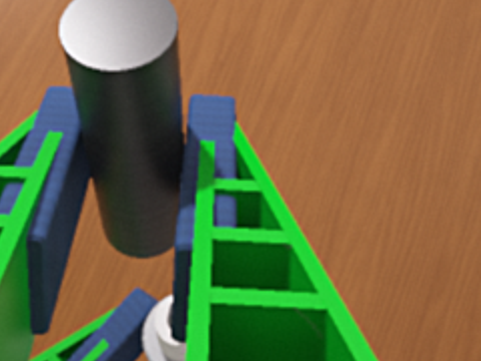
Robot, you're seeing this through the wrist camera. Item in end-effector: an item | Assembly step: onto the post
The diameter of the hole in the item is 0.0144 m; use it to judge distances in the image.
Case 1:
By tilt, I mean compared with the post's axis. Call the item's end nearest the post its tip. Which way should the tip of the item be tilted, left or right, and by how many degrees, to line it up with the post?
Right, 4 degrees
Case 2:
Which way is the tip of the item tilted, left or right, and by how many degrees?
Left, 4 degrees
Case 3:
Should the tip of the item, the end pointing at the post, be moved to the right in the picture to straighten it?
Yes
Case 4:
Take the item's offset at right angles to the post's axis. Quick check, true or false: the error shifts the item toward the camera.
False
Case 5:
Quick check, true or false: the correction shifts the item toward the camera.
True
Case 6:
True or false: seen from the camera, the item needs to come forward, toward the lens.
True
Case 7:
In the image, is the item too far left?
Yes
